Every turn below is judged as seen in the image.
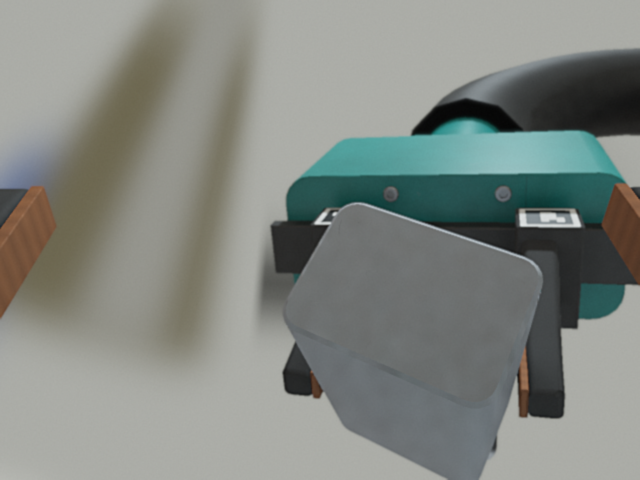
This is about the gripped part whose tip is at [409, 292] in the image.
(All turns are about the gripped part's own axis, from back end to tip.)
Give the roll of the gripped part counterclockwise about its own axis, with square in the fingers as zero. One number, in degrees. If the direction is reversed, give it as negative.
-19
